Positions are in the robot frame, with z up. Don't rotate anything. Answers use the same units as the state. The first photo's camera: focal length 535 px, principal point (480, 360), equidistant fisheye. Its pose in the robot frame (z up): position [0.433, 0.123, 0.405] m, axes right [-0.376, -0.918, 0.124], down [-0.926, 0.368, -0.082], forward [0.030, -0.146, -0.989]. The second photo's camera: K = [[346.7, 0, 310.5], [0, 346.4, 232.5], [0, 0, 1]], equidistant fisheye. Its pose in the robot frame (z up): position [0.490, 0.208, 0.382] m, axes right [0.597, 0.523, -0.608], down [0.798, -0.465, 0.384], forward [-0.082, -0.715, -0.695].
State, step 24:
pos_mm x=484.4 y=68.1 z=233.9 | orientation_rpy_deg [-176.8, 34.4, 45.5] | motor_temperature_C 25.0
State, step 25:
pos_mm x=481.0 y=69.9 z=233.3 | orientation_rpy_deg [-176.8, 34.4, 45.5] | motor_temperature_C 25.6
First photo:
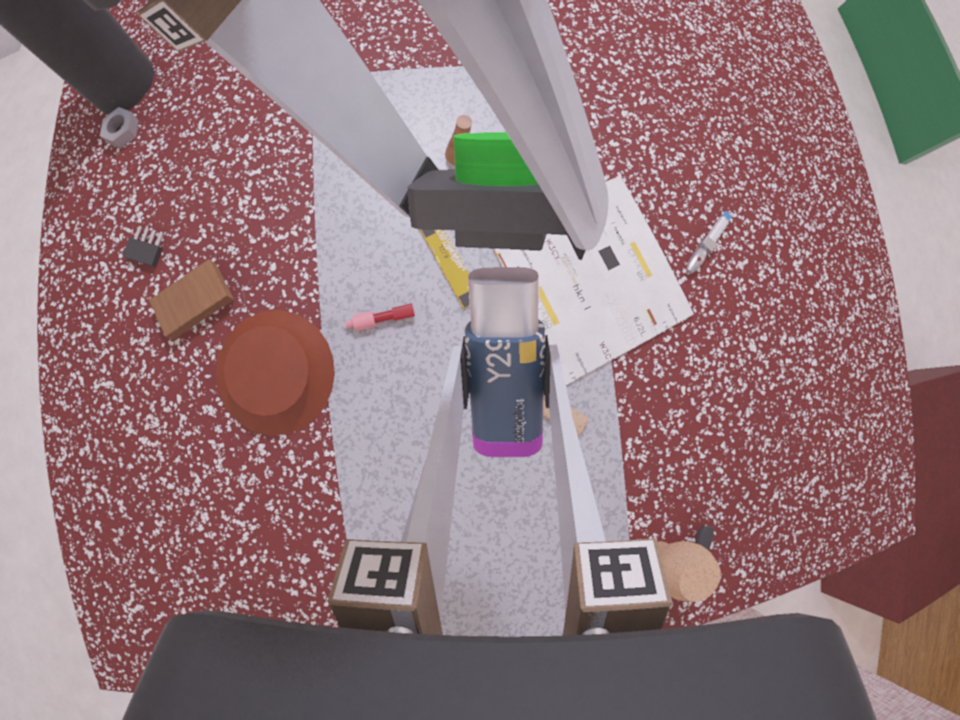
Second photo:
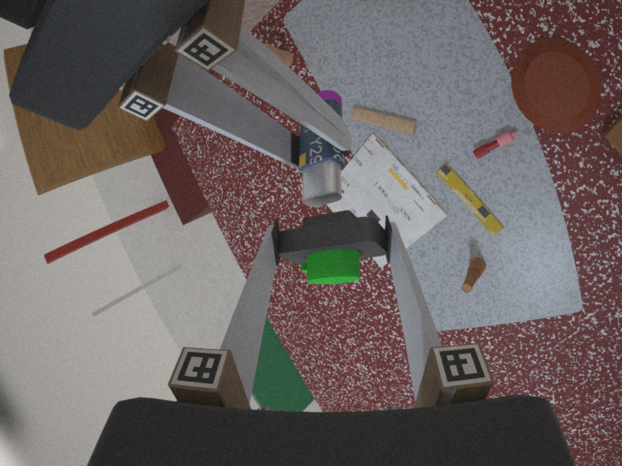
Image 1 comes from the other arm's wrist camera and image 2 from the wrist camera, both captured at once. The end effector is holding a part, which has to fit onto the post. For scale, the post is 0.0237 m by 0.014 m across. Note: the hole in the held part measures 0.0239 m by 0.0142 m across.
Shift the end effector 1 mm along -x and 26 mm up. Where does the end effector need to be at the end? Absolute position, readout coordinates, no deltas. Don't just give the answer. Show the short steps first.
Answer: Now at x=481.0 y=69.9 z=233.3
Move by x=-1.0 y=0.0 z=26.0
x: 481.0 - 1.0 = 480.0
y: 69.9 + 0.0 = 69.9
z: 233.3 + 26.0 = 259.3
Final answer: x=480.0 y=69.9 z=259.3

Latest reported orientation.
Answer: [-176.8, 34.4, 45.5]

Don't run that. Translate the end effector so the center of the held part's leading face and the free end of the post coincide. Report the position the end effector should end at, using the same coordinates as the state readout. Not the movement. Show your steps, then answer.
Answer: Now at x=481.0 y=69.9 z=233.3
Move by x=-12.2 y=5.3 z=2.3
x: 481.0 - 12.2 = 468.8
y: 69.9 + 5.3 = 75.2
z: 233.3 + 2.3 = 235.6
Final answer: x=468.8 y=75.2 z=235.6
